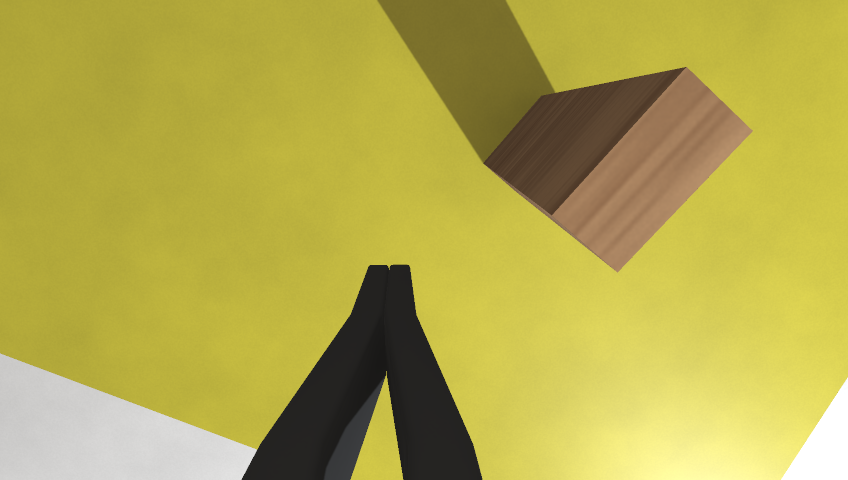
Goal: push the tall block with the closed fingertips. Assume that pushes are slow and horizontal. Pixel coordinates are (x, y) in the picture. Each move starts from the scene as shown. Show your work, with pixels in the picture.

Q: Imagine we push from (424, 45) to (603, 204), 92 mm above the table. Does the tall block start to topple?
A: Center of mass: (566, 153)
The push is 92 mm up, and the edge of the base is 9 mm past the center of mass.
Tipping takes table friction over about 0.1, and most tables have more.
Answer: Yes.

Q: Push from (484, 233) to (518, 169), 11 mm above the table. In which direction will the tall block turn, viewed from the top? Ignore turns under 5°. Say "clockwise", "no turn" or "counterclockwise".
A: Center of mass: (566, 153)
The line of the push goes through the center of mass.
That leaves almost no lever to turn it.
Answer: no turn
